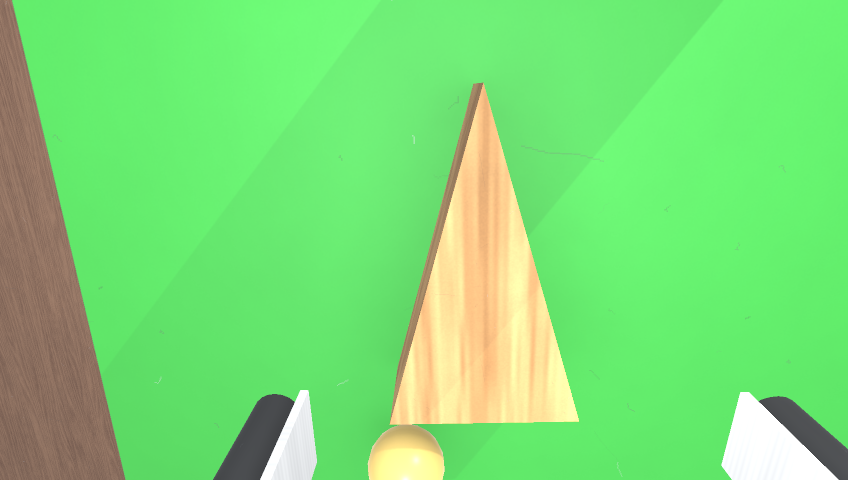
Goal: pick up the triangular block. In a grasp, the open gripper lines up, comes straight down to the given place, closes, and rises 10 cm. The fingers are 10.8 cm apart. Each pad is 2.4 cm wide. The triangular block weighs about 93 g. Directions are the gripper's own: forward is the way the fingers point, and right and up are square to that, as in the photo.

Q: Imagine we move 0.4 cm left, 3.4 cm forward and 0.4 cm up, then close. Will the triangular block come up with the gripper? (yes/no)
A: no

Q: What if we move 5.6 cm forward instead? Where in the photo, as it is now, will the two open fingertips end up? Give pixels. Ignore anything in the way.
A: (351, 321) and (636, 321)

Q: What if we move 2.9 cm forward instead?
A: (336, 361) and (672, 362)

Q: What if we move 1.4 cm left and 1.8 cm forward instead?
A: (285, 382) and (644, 384)

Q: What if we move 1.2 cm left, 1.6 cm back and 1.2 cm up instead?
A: (233, 434) and (728, 437)
